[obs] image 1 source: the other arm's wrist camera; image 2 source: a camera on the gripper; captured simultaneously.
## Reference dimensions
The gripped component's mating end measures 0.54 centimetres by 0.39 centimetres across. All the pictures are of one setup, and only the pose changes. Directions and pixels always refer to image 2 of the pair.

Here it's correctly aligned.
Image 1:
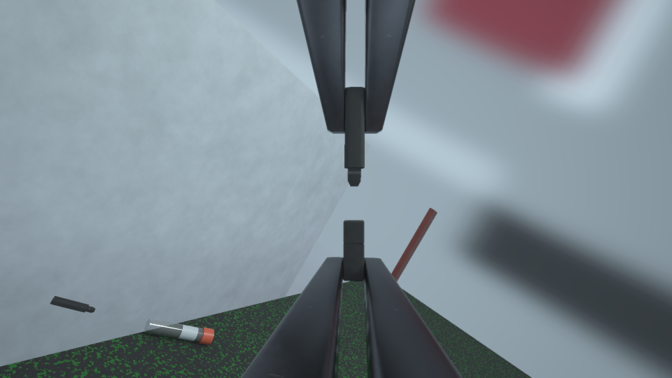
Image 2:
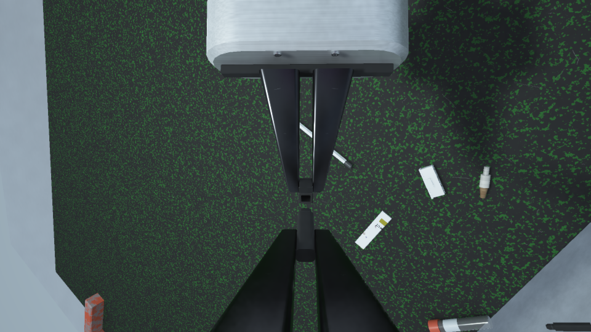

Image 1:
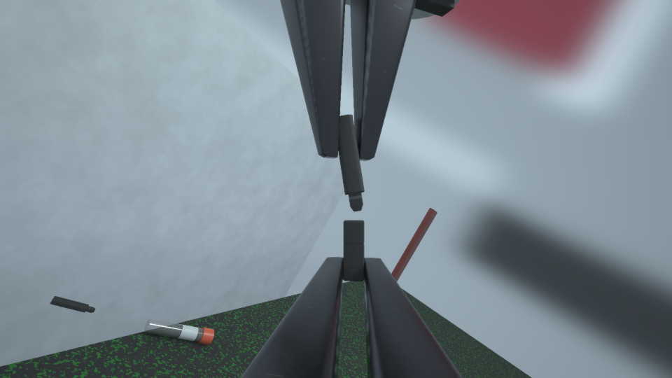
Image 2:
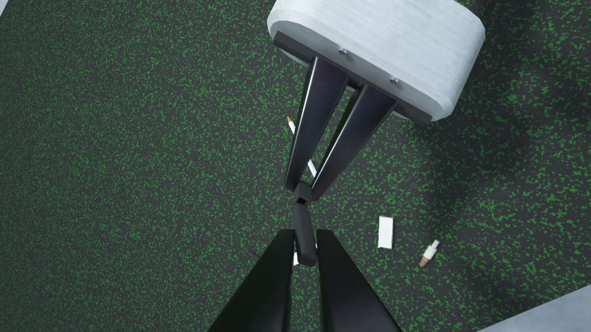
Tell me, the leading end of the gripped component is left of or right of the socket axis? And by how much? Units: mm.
2 mm left

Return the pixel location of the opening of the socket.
(302, 202)

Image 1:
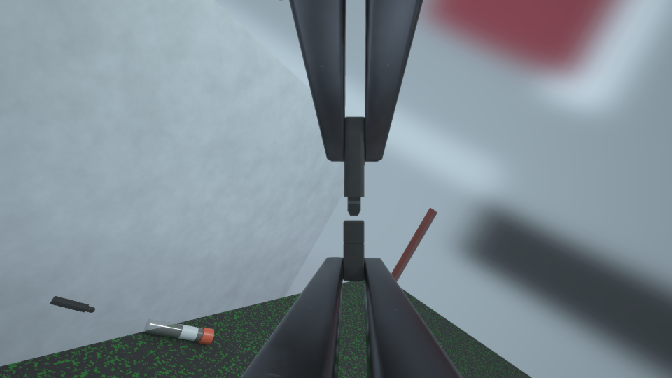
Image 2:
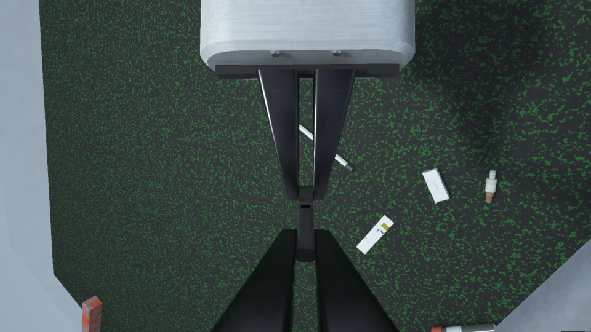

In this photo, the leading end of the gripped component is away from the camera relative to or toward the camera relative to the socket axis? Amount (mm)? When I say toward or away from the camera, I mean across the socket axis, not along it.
0 mm

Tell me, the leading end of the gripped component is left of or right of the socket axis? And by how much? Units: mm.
0 mm

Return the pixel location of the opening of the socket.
(305, 208)

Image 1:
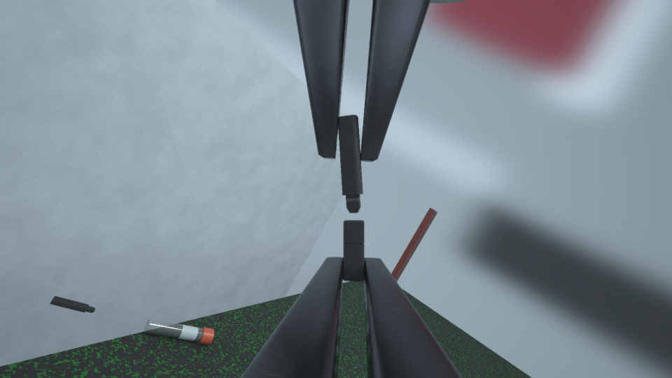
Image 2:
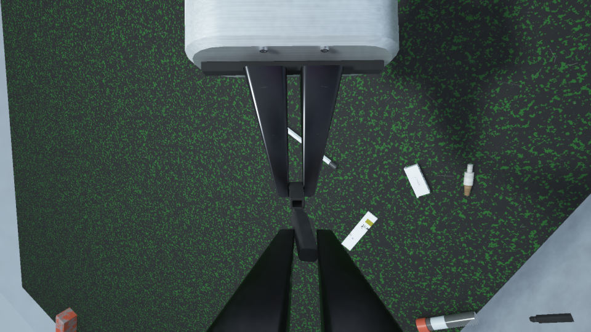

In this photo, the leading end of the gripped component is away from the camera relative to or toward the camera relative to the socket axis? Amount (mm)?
2 mm away

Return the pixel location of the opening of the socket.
(297, 203)

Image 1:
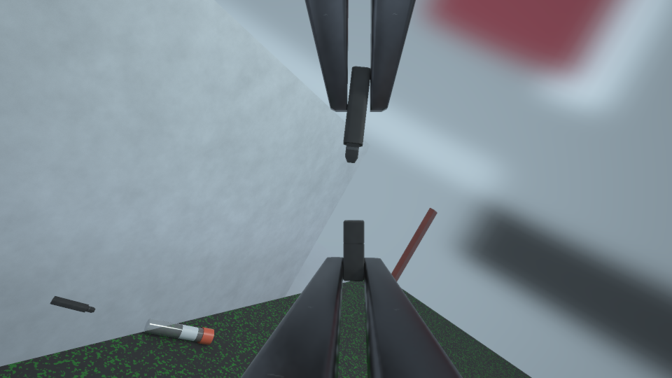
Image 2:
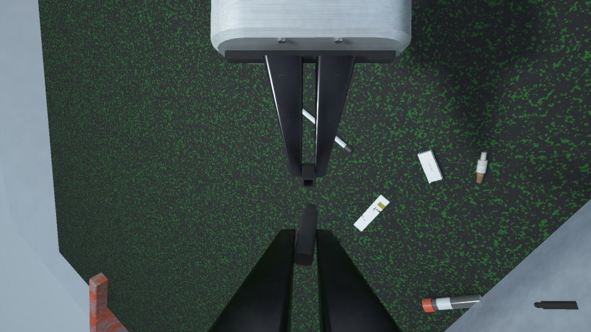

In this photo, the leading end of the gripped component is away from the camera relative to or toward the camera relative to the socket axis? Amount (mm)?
2 mm away

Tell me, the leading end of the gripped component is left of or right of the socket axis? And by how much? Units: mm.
1 mm right

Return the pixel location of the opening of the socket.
(308, 182)

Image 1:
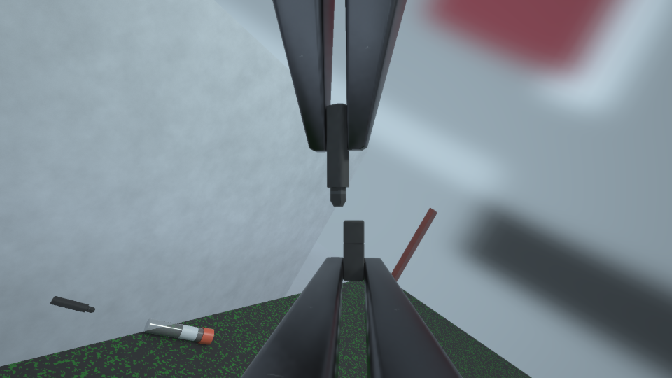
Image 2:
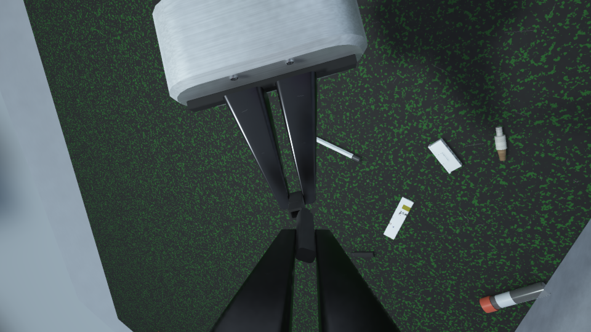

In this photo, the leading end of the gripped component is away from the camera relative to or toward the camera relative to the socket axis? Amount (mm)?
6 mm toward

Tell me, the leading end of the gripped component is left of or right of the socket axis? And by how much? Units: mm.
5 mm right

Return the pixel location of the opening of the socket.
(296, 214)
